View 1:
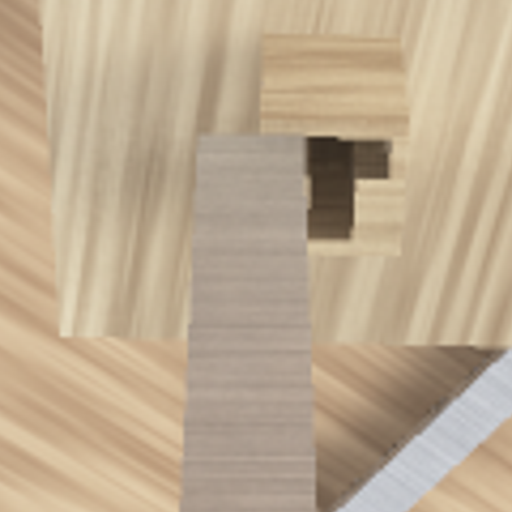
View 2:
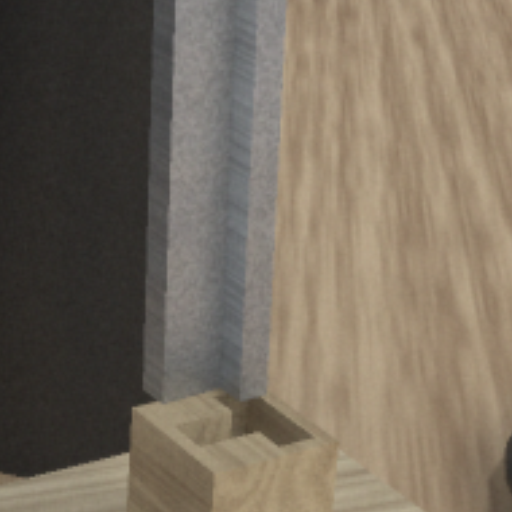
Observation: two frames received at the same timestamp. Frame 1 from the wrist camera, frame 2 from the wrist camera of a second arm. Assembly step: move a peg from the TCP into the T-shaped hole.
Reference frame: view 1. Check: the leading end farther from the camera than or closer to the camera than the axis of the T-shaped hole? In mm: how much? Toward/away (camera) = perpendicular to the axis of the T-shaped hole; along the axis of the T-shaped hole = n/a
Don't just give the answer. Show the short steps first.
View 1: leading end at (250, 182), T-shaped hole at (332, 190)
View 2: leading end at (195, 384), T-shaped hole at (234, 424)
Let g be the gap along the axis, d the offset away from view 1's camera, and s the offset to the right in view 1
s ≈ -8.5 mm
In view 1 it looks -1.2 mm out along the axis: 0.46 g + 0.88 d + 0.04 s = -1.2
In view 2 it looks 3.8 mm out along the axis: 0.88 g - 0.29 d - 0.37 s = 3.8
Solving: g = 0.4 mm, d = -1.2 mm
So: 1.2 mm closer

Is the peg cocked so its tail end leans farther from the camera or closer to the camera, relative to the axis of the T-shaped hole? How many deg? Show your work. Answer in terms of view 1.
Leading end at (250, 182)
50 mm back along its center line: (248, 480)
If it were straight, that would be at (243, 462)
The difference has a component of 18.3 px farther from the camera
At about 9.59 px/mm, that's 18.3 / 9.59 = 1.9 mm
Its tail end leans asin(1.9 / 50) = 2° that way, so its leading end points closer to the camera
So: 2 degrees farther

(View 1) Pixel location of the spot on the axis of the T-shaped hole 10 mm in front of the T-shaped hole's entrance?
(334, 237)

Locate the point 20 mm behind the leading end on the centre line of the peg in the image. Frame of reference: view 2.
(201, 213)

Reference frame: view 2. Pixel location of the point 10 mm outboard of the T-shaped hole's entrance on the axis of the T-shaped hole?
(240, 336)

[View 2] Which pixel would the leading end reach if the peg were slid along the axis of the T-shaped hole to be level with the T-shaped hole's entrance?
(195, 387)

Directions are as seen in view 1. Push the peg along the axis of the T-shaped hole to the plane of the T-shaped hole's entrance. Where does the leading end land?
(250, 180)

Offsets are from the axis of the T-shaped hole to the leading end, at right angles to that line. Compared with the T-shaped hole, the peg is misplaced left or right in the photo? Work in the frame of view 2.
Left

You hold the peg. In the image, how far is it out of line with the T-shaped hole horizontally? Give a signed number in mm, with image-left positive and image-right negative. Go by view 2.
+4.3 mm
